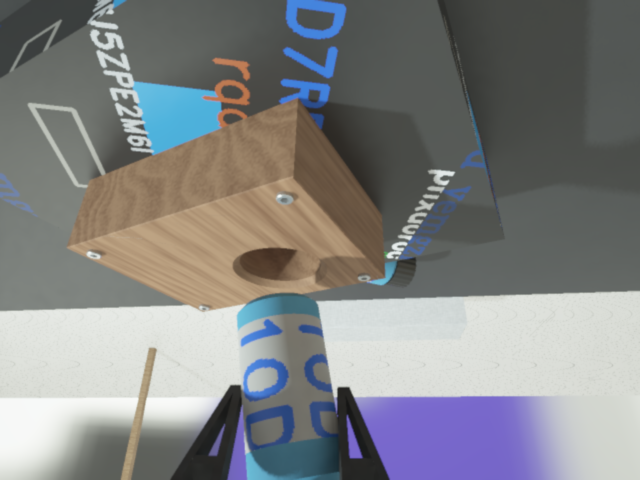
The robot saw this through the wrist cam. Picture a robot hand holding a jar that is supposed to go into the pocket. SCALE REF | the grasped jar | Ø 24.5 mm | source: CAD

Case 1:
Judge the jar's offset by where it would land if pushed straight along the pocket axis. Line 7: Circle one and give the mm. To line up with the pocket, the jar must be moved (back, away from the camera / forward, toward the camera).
Back, away from the camera, 2 mm
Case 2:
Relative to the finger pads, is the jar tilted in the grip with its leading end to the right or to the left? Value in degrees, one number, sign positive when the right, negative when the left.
-10
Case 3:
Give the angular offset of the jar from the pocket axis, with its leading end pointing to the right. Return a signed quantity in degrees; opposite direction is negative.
-10
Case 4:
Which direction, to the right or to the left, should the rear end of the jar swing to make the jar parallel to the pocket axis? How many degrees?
Left, 10 degrees
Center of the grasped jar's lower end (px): (277, 306)
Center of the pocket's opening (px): (280, 269)
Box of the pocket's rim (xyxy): [238, 250, 320, 286]
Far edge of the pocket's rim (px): (279, 286)
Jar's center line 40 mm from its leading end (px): (294, 452)
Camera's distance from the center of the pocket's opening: 13.8 cm
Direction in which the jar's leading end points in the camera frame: [-0.16, -0.86, 0.49]
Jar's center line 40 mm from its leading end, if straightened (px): (267, 454)
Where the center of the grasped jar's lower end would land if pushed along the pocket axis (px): (280, 267)
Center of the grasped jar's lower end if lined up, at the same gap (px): (277, 308)
